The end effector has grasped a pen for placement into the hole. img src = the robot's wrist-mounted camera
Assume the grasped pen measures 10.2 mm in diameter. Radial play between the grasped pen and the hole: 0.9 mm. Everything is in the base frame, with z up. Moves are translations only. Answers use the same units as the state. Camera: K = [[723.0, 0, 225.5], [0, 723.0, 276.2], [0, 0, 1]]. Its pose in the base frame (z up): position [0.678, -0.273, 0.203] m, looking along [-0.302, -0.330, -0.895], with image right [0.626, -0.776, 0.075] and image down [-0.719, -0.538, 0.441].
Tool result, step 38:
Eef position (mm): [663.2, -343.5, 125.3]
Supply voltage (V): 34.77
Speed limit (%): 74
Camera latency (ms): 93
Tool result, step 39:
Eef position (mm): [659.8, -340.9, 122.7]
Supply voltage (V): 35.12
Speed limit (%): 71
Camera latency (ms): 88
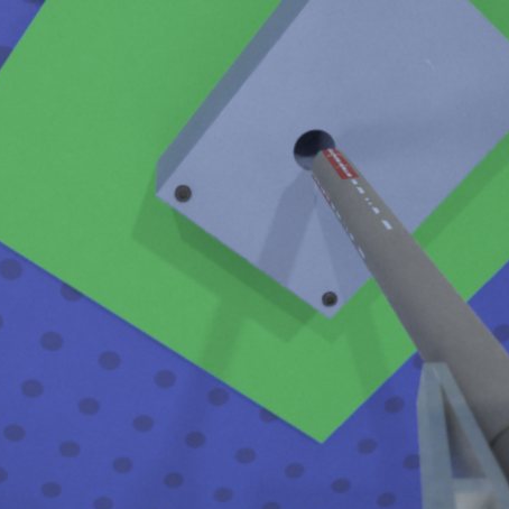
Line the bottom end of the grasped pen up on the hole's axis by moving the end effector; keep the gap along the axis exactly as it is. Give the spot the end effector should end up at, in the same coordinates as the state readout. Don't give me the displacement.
[659.0, -340.8, 122.7]
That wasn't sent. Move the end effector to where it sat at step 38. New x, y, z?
[663.2, -343.5, 125.3]
